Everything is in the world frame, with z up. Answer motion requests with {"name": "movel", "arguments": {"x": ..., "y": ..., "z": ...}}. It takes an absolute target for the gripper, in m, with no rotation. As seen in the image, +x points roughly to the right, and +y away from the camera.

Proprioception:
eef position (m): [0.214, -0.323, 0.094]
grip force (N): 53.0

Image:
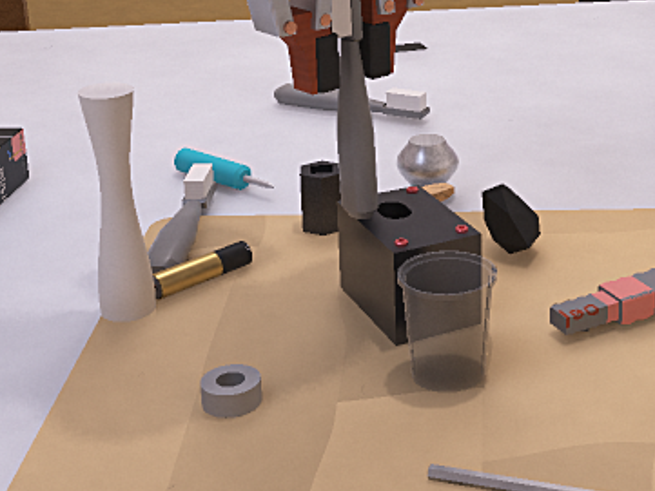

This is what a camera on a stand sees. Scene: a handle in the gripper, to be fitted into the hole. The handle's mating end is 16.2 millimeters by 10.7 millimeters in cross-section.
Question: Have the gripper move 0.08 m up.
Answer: {"name": "movel", "arguments": {"x": 0.214, "y": -0.323, "z": 0.174}}
